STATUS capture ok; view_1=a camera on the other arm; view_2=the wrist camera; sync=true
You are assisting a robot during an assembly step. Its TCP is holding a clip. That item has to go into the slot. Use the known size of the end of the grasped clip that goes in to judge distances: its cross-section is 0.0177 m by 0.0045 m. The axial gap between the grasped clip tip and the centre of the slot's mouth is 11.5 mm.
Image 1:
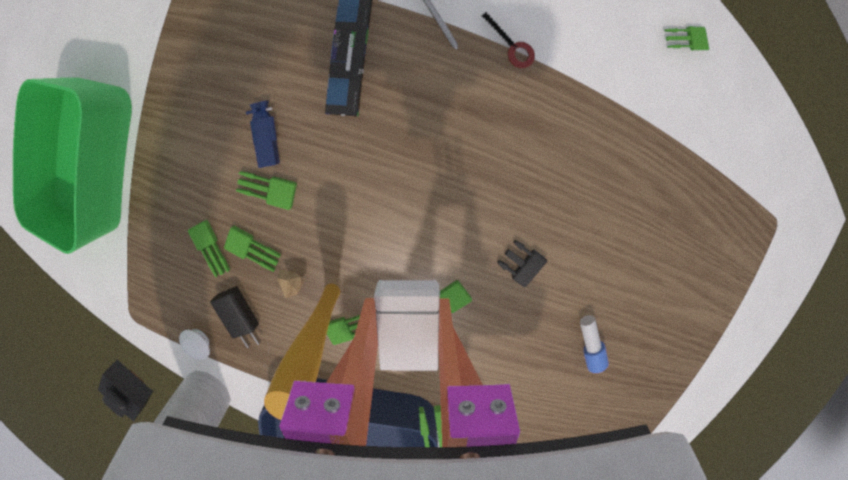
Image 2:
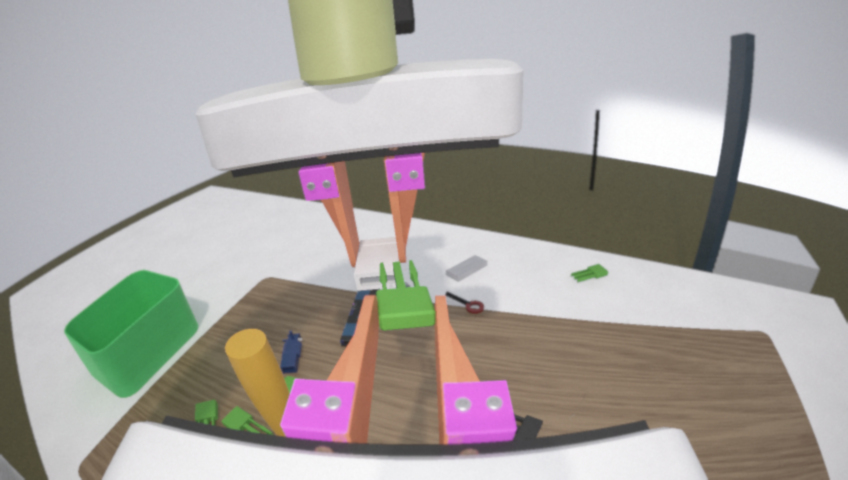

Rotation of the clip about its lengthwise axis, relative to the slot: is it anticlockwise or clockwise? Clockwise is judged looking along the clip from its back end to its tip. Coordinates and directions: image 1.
Clockwise

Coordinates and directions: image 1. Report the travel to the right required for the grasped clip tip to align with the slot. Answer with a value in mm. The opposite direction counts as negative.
-12

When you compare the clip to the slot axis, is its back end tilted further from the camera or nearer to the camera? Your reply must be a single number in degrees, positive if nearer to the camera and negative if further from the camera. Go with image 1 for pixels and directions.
6.8

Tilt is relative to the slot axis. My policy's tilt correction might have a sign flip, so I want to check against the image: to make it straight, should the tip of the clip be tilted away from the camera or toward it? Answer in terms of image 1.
The tip should be tilted toward the camera.

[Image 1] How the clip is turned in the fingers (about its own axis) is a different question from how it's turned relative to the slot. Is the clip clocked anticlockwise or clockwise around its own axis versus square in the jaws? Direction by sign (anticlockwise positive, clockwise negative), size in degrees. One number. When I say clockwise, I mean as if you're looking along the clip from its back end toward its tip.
0.3

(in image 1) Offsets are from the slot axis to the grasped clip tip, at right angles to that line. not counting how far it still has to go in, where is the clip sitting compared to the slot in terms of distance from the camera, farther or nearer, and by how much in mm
nearer, 17 mm

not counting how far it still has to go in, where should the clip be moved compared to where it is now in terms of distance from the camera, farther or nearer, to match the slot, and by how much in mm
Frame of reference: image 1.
farther, 17 mm

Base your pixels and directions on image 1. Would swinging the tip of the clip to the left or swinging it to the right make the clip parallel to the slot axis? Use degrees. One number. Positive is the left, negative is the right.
-6.4
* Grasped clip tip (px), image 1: (438, 407)
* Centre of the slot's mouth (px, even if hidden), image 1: (409, 362)
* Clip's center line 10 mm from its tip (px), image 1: (440, 424)
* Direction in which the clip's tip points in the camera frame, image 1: [-0.11, -0.96, -0.26]
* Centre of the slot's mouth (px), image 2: (377, 280)
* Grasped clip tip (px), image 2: (396, 265)
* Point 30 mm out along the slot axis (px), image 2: (374, 317)
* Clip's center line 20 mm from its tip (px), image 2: (400, 285)
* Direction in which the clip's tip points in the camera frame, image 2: [-0.16, -0.38, 0.91]
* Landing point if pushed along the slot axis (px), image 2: (396, 252)
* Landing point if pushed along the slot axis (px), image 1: (439, 388)

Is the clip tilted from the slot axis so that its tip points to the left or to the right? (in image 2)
Left

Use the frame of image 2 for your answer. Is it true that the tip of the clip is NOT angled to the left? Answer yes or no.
no
